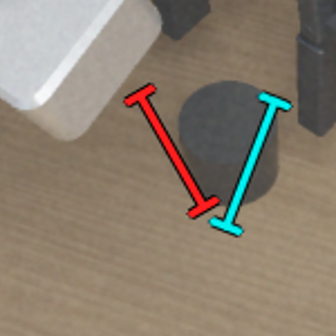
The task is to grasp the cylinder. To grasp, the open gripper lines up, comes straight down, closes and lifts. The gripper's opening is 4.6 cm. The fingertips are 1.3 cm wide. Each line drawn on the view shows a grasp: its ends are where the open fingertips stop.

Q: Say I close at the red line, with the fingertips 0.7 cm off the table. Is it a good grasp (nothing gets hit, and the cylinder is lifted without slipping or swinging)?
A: No
